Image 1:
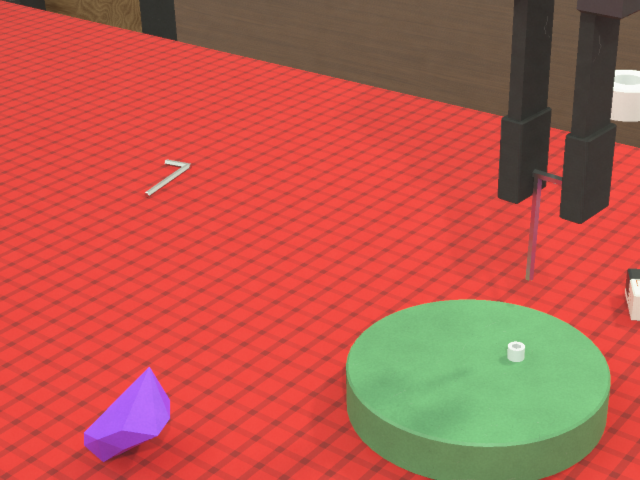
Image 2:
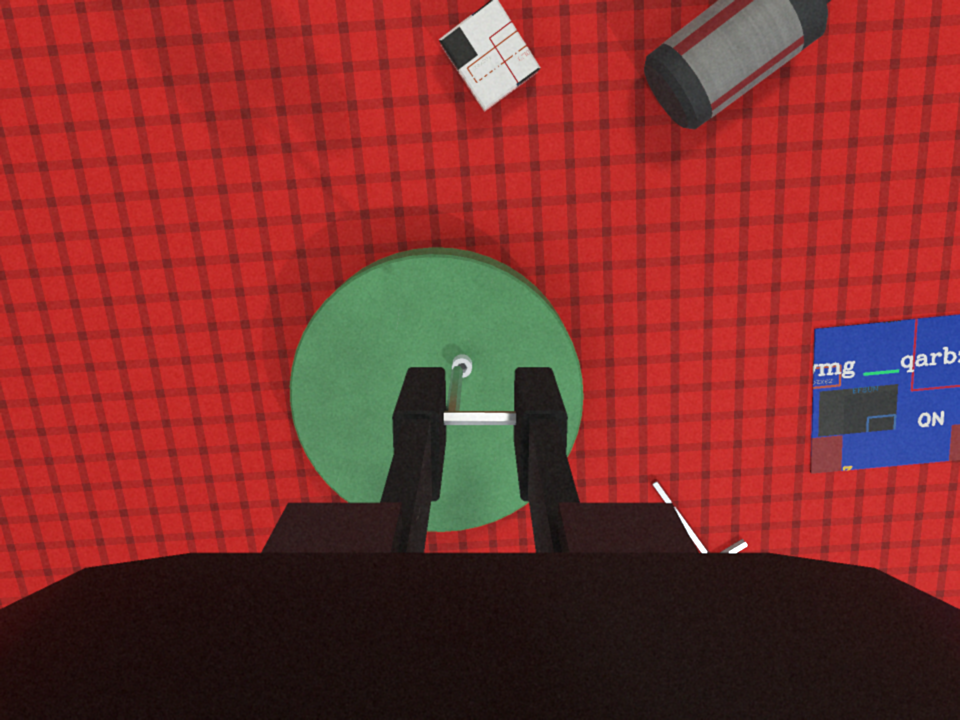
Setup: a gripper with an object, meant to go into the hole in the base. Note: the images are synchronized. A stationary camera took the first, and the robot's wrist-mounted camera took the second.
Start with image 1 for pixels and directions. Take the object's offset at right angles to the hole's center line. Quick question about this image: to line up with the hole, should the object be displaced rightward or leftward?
It should be displaced leftward.

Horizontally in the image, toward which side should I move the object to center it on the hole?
The left.

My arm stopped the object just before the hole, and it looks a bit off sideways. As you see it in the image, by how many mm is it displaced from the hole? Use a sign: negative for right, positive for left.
-3.0 mm

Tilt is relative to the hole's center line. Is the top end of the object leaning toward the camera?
No

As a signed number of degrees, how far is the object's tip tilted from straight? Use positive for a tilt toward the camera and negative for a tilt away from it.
+1.8°

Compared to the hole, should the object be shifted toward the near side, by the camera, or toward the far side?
Toward the near side, 6.2 mm.

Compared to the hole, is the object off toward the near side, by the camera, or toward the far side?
Toward the far side, 6.2 mm.

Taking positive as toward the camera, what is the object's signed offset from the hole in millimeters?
-6.2 mm
